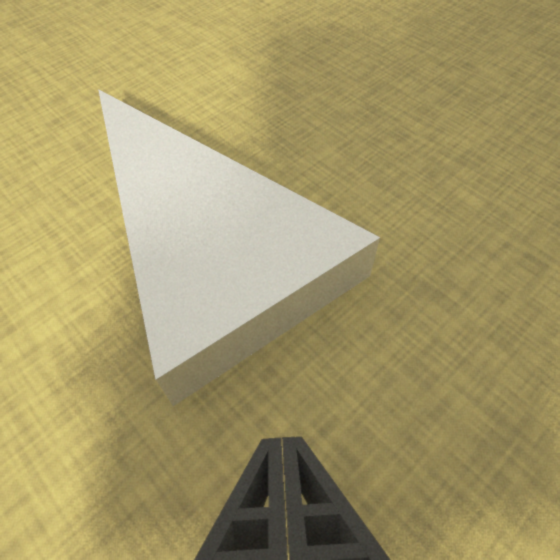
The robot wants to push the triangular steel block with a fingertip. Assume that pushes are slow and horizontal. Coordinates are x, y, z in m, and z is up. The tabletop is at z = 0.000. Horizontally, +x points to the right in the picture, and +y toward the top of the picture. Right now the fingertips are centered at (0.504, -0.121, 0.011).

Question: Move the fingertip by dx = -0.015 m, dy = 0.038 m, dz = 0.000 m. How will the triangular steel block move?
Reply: It slides along with almost no turn.
